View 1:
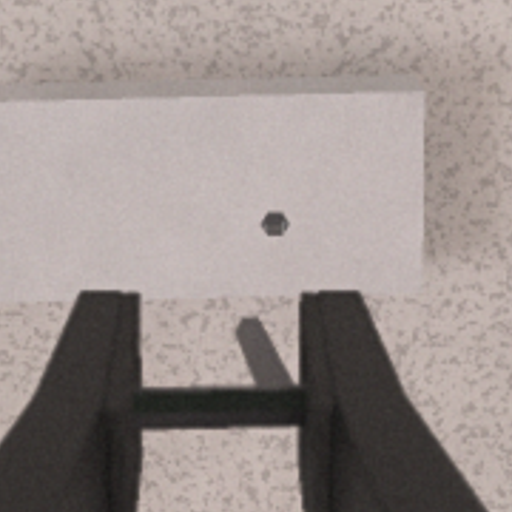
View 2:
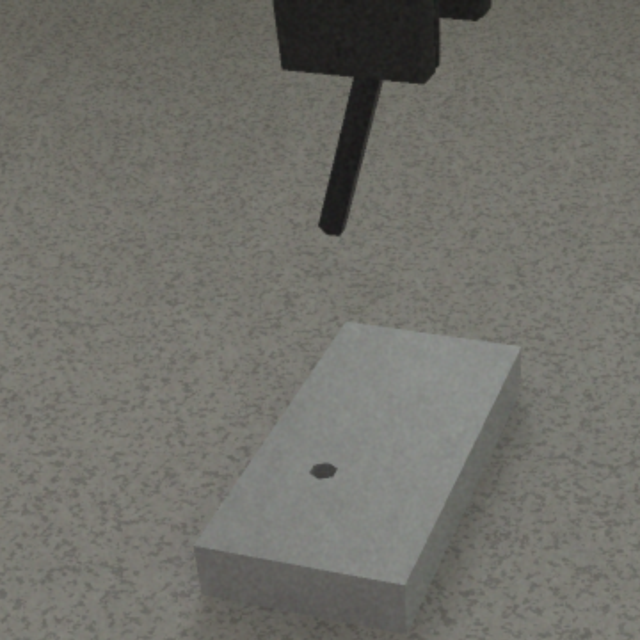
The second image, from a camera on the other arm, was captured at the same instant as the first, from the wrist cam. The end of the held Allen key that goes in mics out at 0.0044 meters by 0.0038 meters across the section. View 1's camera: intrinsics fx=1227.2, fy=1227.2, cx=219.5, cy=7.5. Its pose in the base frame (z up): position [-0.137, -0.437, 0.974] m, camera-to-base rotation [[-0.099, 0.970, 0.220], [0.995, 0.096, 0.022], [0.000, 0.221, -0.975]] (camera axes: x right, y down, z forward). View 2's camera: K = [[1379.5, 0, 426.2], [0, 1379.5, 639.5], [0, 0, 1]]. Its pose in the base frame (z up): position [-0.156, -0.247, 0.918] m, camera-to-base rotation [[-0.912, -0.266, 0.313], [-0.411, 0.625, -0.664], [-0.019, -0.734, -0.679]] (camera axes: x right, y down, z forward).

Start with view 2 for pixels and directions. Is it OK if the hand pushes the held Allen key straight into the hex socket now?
Not yet. Tilt the held Allen key's rear end 15 degrees left and 10 degrees to the far side, pivoting on its leading end. Shift the held Allen key 4.4 mm left and 3.9 mm to the near side. Then push it straight in.
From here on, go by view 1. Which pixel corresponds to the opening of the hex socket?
(275, 224)
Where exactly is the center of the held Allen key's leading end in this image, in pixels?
(250, 331)
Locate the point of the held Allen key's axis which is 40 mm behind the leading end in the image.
(280, 396)
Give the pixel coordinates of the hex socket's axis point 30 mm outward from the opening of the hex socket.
(283, 303)
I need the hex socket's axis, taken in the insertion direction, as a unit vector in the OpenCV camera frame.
[0.00, -0.22, 0.98]
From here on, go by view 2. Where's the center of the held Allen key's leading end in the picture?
(331, 229)
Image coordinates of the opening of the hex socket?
(323, 470)
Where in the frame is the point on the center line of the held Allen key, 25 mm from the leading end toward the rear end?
(367, 84)
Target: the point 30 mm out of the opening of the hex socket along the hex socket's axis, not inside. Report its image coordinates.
(310, 318)
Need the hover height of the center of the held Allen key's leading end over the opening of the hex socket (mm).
43.3 mm
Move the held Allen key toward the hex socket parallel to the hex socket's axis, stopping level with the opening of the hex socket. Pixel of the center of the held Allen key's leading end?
(347, 456)
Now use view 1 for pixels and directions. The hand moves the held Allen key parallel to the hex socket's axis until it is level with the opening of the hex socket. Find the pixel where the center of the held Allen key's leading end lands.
(244, 211)
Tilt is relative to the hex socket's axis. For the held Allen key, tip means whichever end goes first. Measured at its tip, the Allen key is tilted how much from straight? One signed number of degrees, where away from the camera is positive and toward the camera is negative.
+18°
